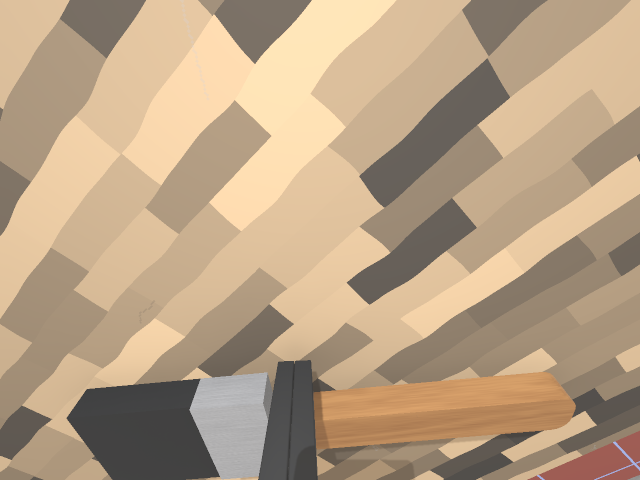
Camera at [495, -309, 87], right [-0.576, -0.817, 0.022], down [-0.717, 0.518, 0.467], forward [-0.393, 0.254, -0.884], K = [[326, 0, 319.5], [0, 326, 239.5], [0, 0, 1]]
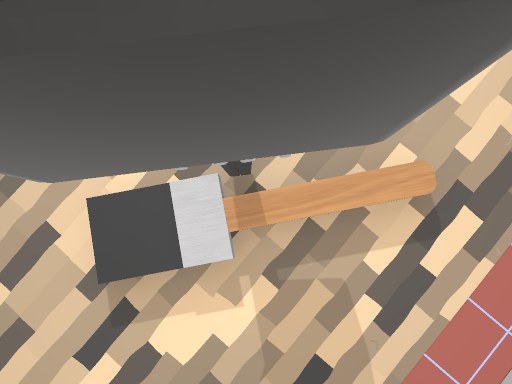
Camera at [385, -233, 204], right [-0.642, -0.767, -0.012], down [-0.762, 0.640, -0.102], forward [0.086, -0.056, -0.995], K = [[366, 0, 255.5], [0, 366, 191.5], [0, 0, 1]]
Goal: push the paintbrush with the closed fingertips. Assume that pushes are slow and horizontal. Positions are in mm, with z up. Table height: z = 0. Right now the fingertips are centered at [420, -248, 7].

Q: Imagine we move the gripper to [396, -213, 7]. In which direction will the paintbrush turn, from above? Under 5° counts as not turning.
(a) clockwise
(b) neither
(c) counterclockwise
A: b
